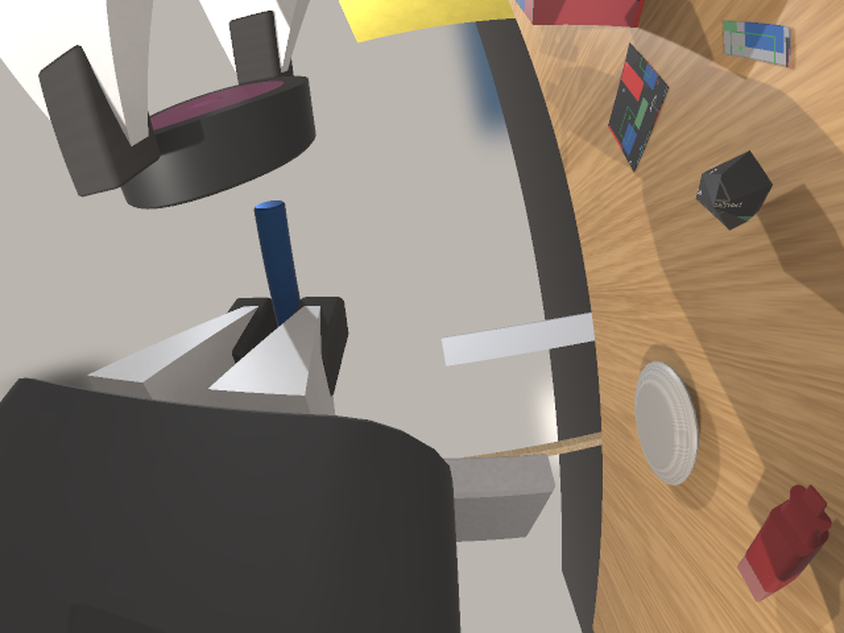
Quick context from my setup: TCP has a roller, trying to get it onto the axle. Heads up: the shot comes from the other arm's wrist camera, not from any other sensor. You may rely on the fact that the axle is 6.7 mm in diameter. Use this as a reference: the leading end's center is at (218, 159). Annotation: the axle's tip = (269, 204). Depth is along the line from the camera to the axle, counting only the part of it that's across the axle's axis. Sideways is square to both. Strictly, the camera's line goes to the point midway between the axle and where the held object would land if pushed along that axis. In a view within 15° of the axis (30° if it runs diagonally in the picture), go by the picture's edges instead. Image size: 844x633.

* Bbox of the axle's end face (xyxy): [255, 200, 282, 208]
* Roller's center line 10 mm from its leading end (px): (207, 115)
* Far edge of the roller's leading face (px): (219, 138)
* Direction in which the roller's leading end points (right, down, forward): [0.02, 0.71, 0.70]
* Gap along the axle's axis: 0.0107 m
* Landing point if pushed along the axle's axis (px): (226, 207)
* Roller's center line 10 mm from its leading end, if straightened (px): (213, 113)
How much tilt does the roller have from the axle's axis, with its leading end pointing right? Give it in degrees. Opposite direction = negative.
6
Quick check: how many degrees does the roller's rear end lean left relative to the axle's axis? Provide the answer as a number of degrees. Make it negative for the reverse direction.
6
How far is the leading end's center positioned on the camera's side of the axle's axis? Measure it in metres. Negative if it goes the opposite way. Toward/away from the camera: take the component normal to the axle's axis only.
-0.0053
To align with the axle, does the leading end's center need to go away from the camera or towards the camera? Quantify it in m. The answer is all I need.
Towards, 0.0053 m
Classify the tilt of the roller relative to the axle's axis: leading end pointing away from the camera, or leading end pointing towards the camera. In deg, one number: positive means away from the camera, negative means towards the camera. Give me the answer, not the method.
10
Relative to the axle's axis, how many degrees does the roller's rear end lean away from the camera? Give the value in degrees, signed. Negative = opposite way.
-10
